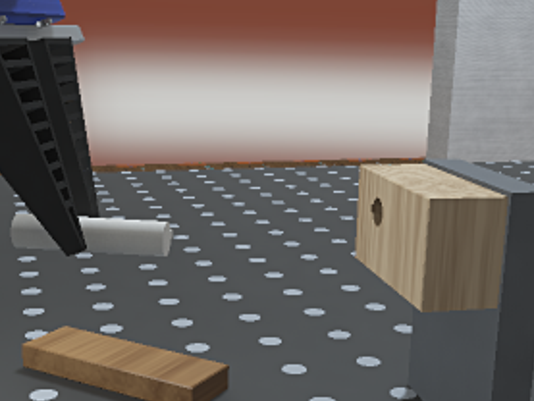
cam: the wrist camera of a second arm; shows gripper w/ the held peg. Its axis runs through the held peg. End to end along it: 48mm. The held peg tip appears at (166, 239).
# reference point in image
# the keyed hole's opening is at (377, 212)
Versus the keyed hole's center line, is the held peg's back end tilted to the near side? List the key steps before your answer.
If it were straight, the held peg would be seen about 85° from end-on
It's seen about 103° from end-on
Its back end leans 103 - 85 = 18° to the far side, so its tip points to the near side
Answer: no
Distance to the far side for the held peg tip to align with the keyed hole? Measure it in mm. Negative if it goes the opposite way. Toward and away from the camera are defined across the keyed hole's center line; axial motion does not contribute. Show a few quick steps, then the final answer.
Tip at (166, 239), keyed hole at (377, 212)
Gap along the axis ≈ 82.2 mm
Pushed straight in, it lands at (416, 231)
Its miss has a component of 38.6 px to the near side
Scale that way ≈ 1.03 px/mm
Offset = 38.6 / 1.03 = 37.5 mm
Answer: 37.5
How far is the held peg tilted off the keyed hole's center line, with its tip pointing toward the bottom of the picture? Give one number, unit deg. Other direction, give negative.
5
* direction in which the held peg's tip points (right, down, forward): [0.99, 0.06, -0.10]
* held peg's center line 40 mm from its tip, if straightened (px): (31, 243)
